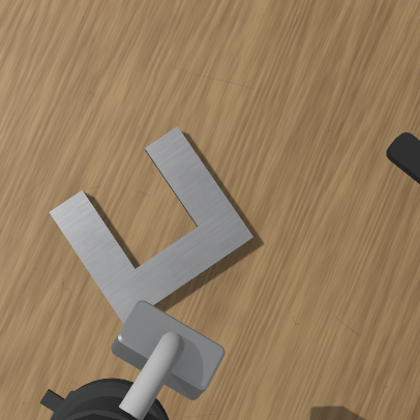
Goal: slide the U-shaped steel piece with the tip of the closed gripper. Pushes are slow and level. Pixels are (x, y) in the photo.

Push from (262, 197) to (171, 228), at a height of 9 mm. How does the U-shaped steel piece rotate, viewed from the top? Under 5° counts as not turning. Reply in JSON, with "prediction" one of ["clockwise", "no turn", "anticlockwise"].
{"prediction": "no turn"}
